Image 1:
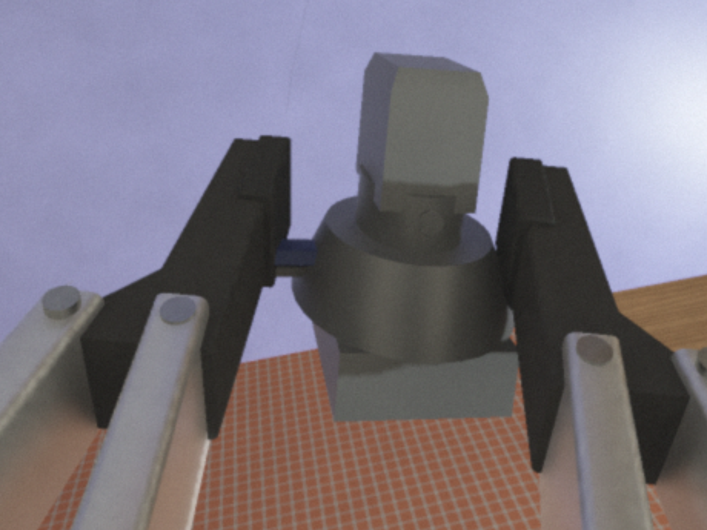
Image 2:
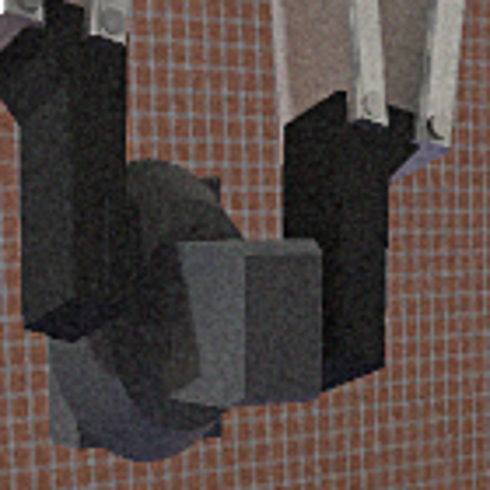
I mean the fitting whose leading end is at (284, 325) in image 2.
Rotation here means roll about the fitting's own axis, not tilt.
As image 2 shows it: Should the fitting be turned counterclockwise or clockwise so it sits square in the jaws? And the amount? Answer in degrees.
Clockwise, 14°

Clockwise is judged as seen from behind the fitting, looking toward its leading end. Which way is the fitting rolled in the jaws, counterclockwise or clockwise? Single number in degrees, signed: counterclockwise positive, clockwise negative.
-14

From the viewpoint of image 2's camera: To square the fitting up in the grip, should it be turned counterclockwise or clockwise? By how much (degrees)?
Clockwise, 14°
